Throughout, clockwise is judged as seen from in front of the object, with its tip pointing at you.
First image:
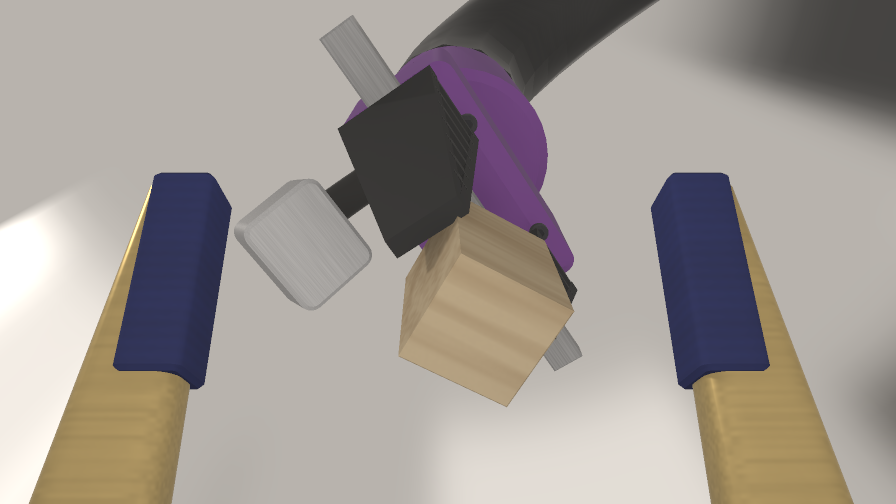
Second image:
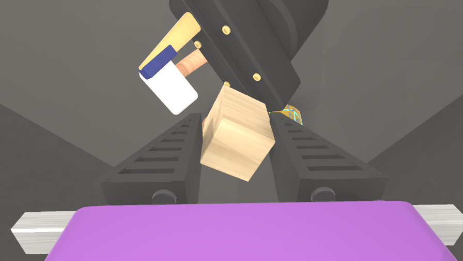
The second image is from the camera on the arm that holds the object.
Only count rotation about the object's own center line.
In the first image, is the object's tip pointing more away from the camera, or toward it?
toward
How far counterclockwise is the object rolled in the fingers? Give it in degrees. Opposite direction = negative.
27
